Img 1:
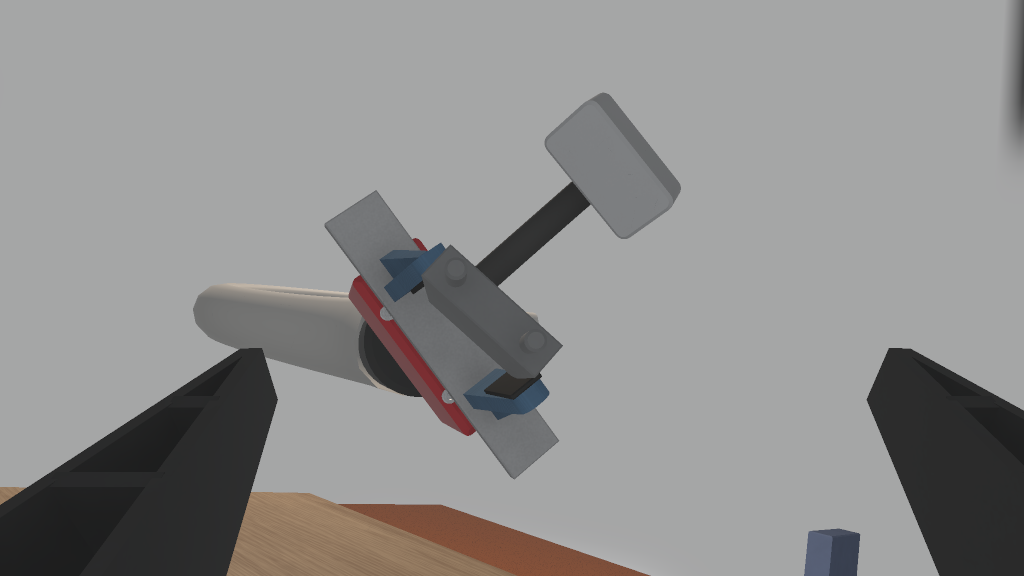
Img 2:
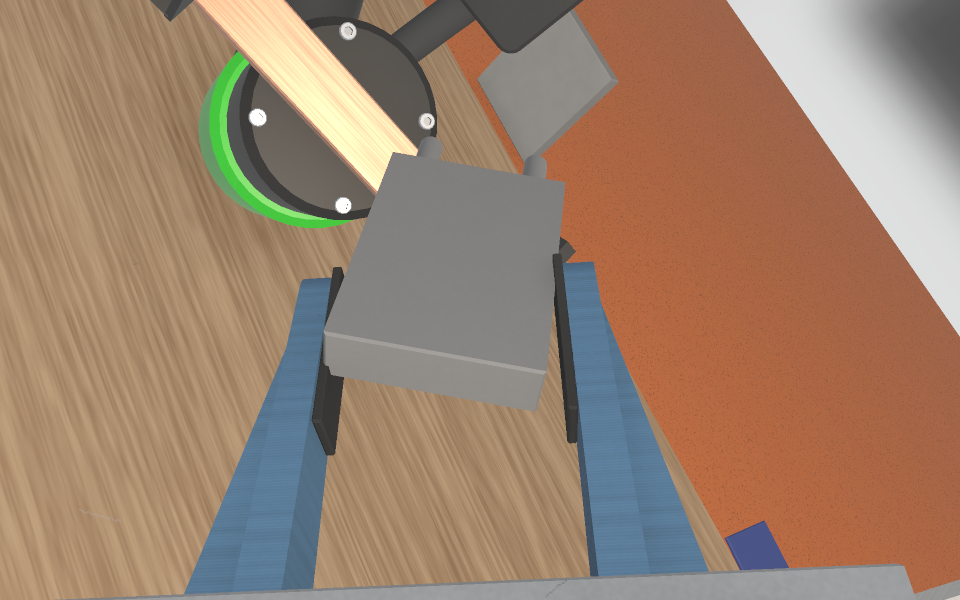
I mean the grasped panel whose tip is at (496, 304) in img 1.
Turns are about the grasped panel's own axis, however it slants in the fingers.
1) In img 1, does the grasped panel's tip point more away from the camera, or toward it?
Toward

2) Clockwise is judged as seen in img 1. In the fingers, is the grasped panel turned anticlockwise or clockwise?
Anticlockwise
